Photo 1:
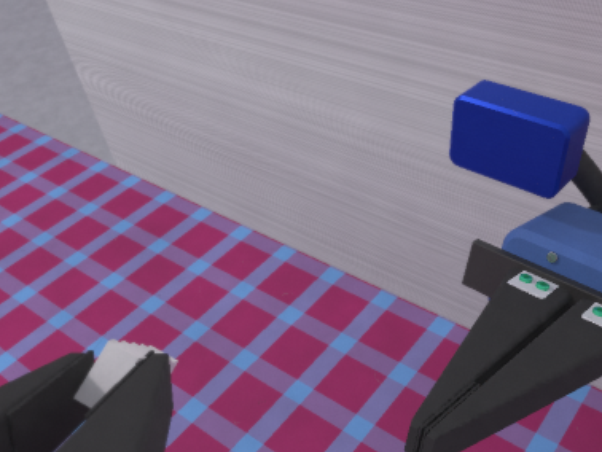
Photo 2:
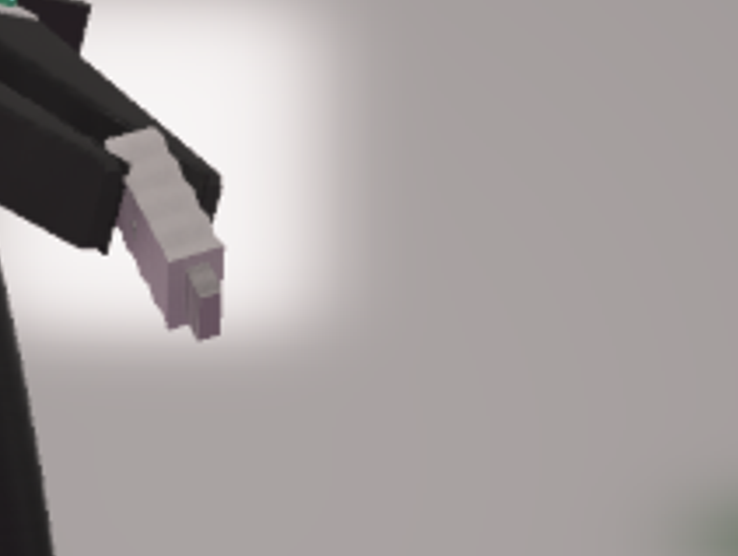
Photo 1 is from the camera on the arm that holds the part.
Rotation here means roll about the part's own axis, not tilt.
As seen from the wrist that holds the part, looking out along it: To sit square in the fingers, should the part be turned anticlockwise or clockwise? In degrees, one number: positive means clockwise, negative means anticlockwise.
-28
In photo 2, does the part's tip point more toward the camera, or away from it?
Toward
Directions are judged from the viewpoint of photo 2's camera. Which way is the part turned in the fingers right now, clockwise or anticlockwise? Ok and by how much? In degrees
Anticlockwise, 28°
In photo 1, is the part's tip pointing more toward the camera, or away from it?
Away
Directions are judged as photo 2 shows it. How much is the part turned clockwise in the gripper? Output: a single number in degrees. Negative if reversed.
-28
